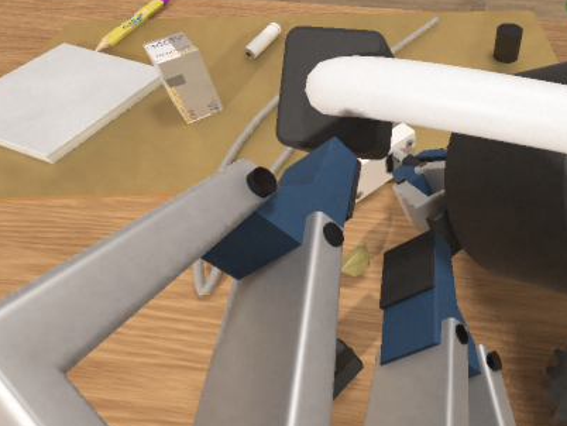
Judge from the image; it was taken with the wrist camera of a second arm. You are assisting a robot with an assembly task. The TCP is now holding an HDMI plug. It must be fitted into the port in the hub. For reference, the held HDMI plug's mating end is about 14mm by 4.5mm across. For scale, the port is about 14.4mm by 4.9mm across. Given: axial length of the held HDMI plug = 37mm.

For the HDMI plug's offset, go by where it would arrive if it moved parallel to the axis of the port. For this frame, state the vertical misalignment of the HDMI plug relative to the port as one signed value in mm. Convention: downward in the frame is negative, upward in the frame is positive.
+4.1 mm

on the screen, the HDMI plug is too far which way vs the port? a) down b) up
b
